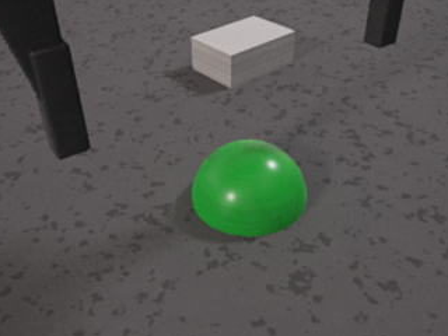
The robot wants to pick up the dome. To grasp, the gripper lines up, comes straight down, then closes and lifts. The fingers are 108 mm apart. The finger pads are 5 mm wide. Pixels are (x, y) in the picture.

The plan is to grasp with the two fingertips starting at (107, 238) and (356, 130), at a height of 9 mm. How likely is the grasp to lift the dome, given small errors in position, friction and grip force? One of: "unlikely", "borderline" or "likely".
borderline
